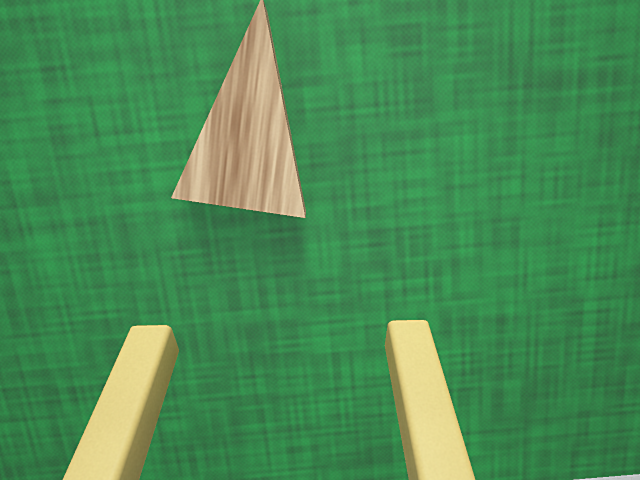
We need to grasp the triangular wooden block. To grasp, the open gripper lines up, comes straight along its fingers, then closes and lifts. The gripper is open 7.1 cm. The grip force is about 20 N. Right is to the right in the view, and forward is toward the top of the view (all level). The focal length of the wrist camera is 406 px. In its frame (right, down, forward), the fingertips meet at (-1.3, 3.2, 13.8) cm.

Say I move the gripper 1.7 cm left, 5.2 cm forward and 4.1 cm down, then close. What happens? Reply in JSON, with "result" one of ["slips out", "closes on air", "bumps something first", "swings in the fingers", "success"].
{"result": "success"}
